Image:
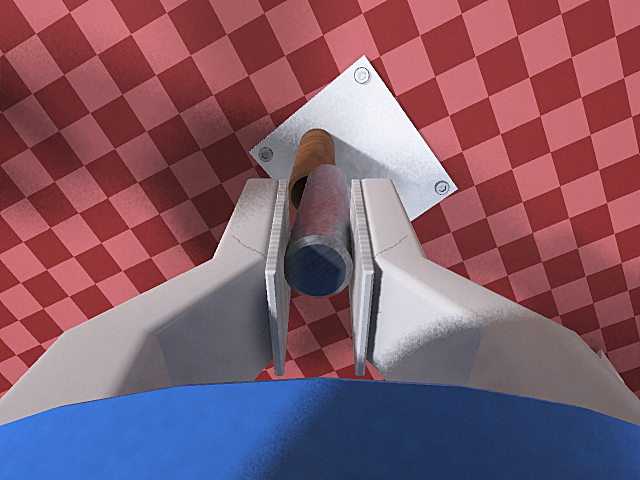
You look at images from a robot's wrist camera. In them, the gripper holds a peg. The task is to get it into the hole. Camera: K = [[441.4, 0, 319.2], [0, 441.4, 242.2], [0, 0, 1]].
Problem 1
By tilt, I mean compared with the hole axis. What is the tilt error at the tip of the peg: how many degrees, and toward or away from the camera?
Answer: 3° away from the camera
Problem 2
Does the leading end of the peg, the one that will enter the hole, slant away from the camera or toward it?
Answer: away
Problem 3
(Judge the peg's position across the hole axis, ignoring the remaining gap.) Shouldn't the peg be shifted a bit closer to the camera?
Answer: No
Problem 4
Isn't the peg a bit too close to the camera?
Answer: Yes
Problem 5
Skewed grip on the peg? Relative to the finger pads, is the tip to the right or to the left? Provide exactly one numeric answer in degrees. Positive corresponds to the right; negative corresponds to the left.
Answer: +2
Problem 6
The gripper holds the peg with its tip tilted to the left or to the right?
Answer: The tip is tilted to the right.
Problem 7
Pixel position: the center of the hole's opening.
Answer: (311, 195)
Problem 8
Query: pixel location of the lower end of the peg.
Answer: (327, 183)
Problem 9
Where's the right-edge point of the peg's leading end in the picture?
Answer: (343, 184)
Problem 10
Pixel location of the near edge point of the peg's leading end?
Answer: (328, 167)
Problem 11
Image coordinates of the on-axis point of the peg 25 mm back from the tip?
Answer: (324, 208)
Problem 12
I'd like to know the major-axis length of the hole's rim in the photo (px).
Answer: 42 px
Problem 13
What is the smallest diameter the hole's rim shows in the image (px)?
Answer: 40 px
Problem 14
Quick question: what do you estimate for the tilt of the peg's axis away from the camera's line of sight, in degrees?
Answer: 14°
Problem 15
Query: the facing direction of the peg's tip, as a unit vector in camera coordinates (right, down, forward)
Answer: [0.04, -0.37, 0.93]
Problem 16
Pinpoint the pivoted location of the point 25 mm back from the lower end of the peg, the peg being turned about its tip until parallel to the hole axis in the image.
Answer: (326, 213)
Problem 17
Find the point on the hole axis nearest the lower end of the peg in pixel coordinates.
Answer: (311, 198)
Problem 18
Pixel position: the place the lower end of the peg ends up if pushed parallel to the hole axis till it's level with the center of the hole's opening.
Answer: (327, 181)
